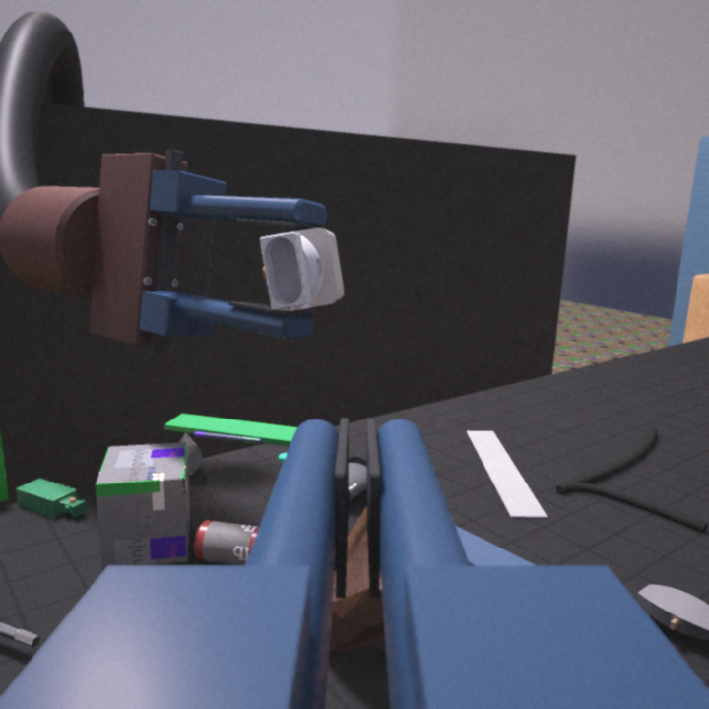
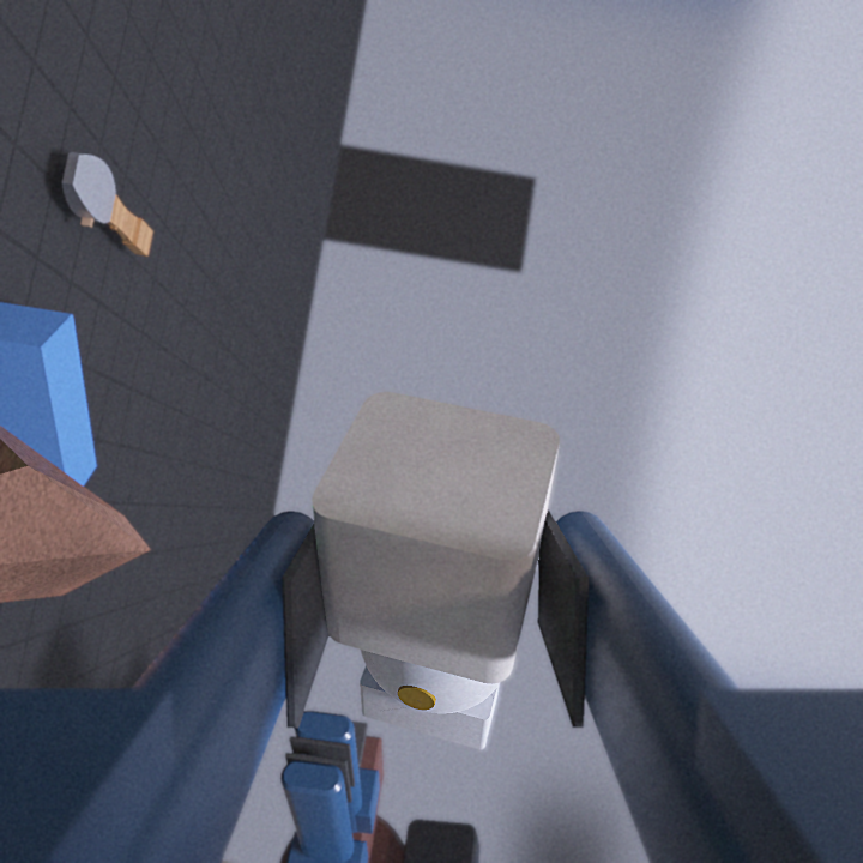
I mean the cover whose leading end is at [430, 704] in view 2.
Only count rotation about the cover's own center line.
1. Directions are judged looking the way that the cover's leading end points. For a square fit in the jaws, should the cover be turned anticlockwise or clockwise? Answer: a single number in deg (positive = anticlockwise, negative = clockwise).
15.9
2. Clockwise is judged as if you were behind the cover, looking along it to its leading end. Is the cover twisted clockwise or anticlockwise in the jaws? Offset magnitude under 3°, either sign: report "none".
clockwise
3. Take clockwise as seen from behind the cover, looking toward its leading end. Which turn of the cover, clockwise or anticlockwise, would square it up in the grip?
anticlockwise
